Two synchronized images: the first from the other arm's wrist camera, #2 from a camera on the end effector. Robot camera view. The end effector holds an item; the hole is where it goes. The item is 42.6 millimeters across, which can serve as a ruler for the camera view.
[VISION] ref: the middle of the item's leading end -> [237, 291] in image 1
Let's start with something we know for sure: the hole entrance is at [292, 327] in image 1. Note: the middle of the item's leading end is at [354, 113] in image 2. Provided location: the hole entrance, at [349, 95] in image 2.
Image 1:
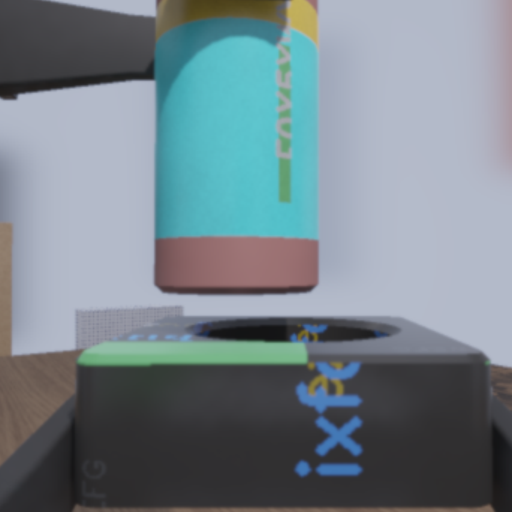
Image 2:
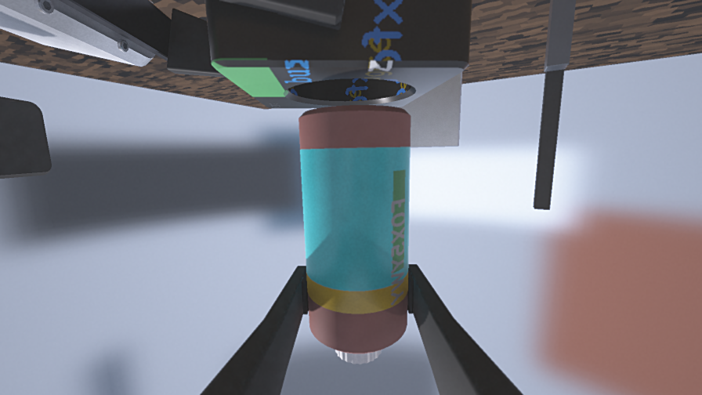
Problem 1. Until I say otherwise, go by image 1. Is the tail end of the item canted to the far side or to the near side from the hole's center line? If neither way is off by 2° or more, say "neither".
neither
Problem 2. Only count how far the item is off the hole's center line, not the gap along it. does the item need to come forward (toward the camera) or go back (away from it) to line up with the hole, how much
forward, 0.9 mm
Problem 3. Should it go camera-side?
Yes.
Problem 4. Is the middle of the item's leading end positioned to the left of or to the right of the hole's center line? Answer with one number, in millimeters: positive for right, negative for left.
-14.3
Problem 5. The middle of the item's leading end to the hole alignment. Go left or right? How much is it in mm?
14.3 mm right
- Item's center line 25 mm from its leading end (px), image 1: [237, 196]
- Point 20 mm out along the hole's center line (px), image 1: [292, 250]
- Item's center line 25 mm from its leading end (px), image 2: [355, 178]
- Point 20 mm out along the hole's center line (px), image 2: [350, 142]
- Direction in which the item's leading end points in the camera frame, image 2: [-0.02, -0.98, -0.18]
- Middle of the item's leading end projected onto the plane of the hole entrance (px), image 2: [353, 87]
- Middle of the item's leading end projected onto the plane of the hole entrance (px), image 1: [237, 327]
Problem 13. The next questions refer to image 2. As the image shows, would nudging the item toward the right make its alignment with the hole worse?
Yes
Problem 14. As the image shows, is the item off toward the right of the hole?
Yes
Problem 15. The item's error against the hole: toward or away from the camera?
Toward
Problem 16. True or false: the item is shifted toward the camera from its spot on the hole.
True
